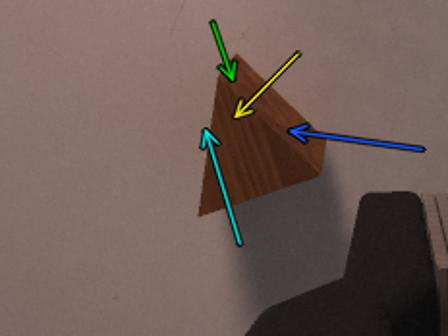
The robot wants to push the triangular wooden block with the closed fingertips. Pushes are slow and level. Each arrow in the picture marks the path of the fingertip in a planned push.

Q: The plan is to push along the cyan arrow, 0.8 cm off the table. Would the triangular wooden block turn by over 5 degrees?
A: Yes
